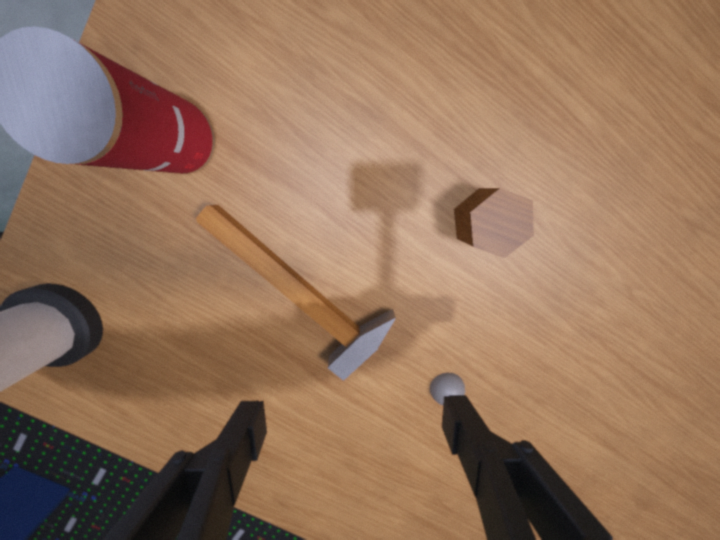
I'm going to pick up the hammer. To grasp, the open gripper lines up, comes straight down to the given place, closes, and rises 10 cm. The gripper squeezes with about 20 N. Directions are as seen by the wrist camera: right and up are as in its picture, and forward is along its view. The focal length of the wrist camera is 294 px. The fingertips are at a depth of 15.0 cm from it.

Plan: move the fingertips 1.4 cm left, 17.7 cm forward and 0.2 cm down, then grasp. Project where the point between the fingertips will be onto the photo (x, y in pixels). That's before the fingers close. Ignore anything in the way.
(345, 337)

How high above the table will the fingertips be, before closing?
0.9 cm

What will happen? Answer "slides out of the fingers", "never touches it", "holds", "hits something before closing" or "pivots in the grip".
holds

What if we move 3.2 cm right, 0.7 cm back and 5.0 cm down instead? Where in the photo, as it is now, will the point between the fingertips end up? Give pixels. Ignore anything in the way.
(419, 522)

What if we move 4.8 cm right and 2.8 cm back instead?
(469, 446)

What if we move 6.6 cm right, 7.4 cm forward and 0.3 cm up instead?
(443, 363)

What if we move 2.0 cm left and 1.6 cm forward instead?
(320, 399)
